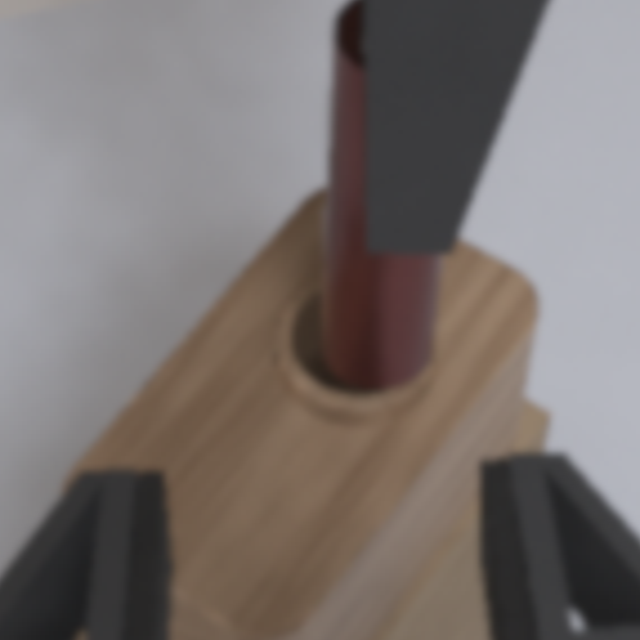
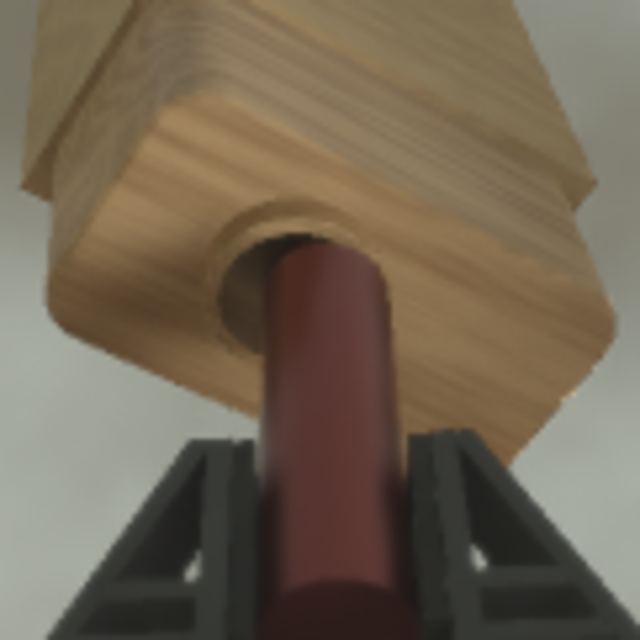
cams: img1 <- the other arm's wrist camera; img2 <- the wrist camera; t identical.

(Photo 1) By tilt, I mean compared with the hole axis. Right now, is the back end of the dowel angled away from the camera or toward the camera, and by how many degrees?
Away from the camera, 4 degrees

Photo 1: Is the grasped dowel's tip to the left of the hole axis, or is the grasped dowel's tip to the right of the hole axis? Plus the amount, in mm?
2.3 mm right

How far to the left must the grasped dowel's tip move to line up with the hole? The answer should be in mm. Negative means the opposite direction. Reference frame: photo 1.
+2.3

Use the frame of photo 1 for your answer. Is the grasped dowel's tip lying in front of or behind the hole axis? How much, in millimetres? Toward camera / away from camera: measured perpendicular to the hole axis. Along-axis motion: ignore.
3.1 mm in front

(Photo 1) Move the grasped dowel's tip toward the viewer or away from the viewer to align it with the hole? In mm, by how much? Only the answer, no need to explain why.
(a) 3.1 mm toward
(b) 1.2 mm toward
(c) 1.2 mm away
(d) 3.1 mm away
d
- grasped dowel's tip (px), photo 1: (377, 344)
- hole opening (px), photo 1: (358, 337)
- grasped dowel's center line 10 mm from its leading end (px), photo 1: (381, 291)
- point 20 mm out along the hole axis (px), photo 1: (363, 240)
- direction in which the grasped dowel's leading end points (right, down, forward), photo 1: [-0.01, 0.61, 0.79]
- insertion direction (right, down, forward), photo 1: [0.00, 0.55, 0.84]
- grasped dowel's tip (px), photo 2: (325, 297)
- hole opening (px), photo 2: (293, 298)
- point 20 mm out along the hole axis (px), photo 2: (310, 409)
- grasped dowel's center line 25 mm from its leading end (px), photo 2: (331, 441)
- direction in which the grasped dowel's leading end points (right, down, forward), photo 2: [-0.01, -0.56, 0.83]
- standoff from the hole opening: 3.5 mm
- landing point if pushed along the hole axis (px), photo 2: (322, 279)
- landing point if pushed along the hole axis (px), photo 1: (376, 360)
